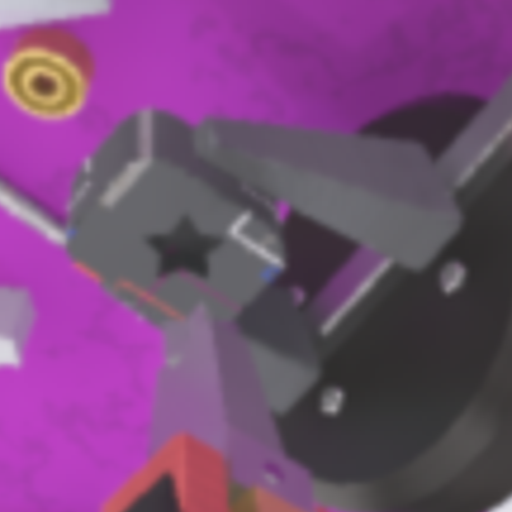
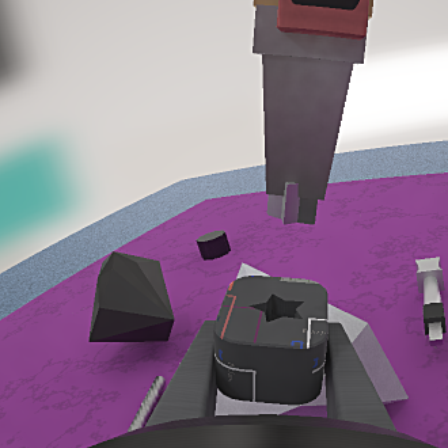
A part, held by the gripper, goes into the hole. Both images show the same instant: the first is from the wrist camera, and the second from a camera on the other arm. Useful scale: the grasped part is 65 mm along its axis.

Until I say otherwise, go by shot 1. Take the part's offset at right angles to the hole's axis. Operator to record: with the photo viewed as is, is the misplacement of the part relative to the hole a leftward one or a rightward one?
Rightward
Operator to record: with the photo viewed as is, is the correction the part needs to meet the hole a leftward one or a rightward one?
Leftward
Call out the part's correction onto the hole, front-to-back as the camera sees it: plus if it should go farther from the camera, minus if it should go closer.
+1 mm
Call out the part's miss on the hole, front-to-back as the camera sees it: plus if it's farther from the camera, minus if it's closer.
-1 mm
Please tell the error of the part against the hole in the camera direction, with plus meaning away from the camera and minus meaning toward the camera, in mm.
-1 mm
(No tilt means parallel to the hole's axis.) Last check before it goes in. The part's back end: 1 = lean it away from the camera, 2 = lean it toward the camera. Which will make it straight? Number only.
1
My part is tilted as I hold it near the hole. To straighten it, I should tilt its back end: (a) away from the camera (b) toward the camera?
a
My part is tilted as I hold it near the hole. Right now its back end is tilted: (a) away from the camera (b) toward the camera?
b
